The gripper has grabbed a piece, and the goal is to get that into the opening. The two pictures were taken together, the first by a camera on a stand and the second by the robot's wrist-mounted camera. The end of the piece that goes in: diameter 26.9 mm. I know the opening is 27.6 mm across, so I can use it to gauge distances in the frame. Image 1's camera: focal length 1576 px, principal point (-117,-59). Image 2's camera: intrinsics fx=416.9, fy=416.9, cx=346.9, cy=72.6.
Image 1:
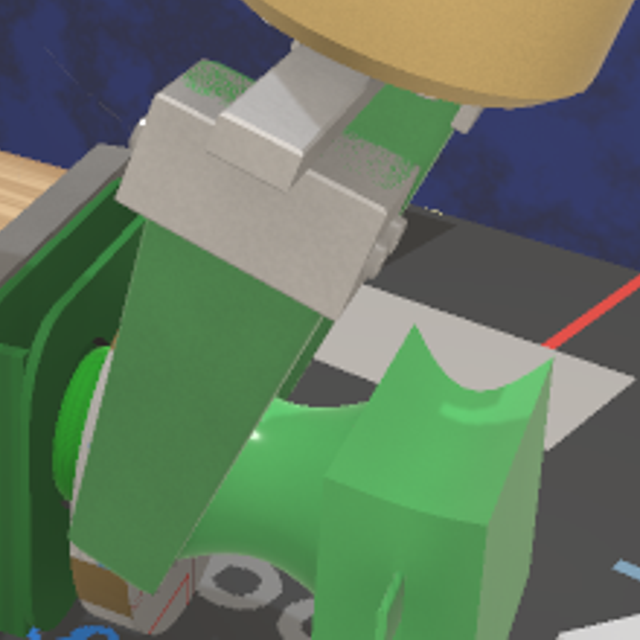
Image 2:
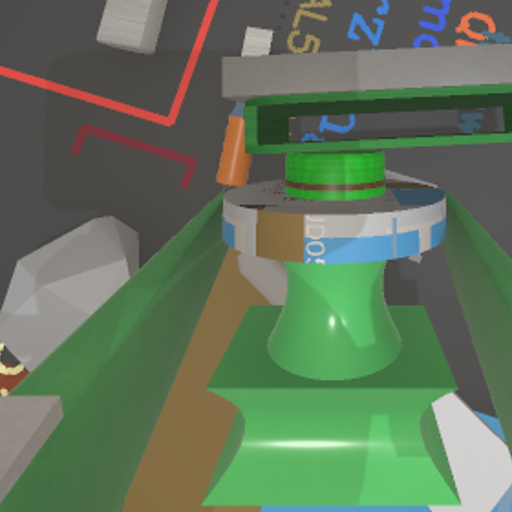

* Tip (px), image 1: (84,422)
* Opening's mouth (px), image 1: (86,422)
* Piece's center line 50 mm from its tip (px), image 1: (377,511)
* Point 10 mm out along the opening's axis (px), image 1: (140,436)
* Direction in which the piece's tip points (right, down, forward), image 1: [-0.85, -0.13, 0.50]
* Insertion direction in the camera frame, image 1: [-0.88, -0.08, 0.47]
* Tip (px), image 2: (335,151)
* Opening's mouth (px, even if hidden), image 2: (347,146)
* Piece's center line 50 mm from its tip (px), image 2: (334,348)
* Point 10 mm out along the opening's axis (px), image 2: (348,184)
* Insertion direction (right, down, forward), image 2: [-0.05, -0.99, 0.15]
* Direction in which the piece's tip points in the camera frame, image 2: [0.00, -0.99, 0.12]
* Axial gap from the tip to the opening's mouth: 0.9 mm
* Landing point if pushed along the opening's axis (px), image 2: (335,147)
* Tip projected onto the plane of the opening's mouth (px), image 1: (79,420)

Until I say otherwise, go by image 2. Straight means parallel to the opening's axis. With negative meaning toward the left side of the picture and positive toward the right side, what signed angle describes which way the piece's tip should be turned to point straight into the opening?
-3°

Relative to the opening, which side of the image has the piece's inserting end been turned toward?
Right

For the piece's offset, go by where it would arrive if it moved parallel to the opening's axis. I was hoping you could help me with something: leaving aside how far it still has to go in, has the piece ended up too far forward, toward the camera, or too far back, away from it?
forward

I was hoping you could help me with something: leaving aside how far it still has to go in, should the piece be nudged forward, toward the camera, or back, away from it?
back

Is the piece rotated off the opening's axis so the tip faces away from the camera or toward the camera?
Toward

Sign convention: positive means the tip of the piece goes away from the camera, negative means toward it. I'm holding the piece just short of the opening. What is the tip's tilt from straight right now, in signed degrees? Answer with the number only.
-2

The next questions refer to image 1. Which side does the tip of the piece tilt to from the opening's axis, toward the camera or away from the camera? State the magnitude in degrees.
Away, 1 degree
